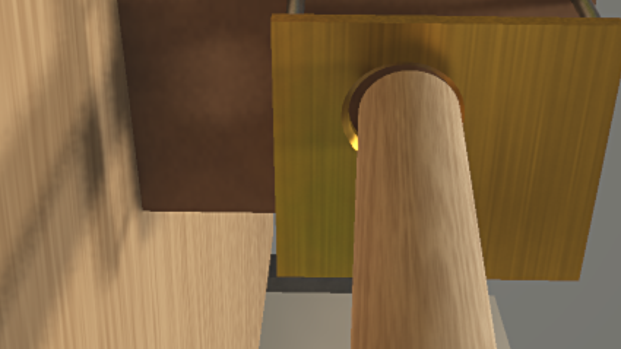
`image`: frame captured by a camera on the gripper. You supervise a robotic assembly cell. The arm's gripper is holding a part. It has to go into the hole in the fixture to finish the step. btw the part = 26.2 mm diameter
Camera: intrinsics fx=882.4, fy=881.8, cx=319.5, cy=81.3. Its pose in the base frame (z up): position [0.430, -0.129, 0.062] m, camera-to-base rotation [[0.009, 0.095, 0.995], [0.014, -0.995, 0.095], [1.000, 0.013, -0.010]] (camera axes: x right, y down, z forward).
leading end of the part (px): [409, 114]
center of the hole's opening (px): [402, 115]
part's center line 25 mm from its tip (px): [412, 171]
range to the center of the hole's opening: 24.0 cm
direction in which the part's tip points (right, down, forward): [0.06, -0.50, 0.86]
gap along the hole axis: 8.5 mm
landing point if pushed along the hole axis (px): [406, 97]

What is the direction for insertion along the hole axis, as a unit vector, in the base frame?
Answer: [0.81, 0.58, 0.00]

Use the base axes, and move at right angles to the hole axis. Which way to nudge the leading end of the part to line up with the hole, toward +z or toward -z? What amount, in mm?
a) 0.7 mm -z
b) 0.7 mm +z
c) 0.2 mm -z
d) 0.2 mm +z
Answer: a

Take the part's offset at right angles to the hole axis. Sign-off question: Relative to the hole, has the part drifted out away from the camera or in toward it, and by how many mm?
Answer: In toward the camera, 5.7 mm

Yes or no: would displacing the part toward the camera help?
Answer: No

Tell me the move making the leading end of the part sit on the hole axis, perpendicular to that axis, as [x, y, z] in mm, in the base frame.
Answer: [3.4, -4.7, -0.7]

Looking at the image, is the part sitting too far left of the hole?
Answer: No
